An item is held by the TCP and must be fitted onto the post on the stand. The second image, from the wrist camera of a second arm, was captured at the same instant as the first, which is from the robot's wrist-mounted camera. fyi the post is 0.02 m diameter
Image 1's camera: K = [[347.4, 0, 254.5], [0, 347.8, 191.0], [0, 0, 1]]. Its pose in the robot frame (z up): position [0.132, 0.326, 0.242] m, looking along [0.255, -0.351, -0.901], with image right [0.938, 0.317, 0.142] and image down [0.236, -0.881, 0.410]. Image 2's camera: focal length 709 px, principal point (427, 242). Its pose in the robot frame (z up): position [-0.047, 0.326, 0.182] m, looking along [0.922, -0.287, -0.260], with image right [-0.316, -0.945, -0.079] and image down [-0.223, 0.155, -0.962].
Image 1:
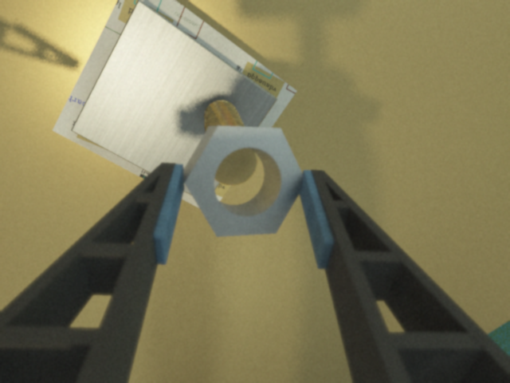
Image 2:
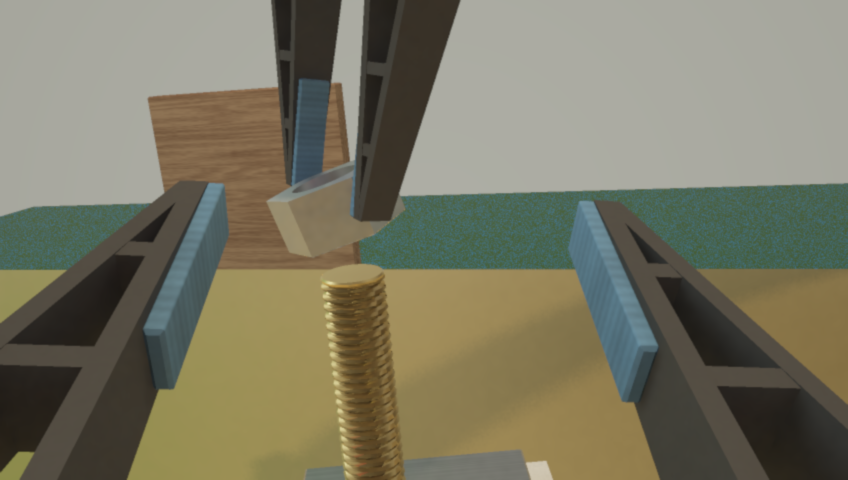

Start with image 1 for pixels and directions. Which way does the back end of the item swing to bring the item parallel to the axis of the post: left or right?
Left

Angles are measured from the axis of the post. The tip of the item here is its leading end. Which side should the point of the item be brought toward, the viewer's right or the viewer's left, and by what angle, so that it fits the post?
The viewer's right, 11°

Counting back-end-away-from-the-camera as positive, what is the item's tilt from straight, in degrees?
-12 degrees
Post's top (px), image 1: (232, 162)
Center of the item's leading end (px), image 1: (235, 175)
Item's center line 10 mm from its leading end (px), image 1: (242, 179)
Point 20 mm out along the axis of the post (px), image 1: (237, 183)
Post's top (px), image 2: (352, 273)
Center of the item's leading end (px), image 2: (347, 231)
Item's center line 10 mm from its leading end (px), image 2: (334, 200)
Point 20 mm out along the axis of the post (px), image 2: (344, 208)
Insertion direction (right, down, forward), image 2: [0.08, 0.96, 0.26]
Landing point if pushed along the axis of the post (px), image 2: (352, 273)
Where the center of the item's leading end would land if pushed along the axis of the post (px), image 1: (232, 162)

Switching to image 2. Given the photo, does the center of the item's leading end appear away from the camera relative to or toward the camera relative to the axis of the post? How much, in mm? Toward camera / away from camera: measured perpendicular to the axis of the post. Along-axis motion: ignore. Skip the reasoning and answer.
Toward, 0.1 mm
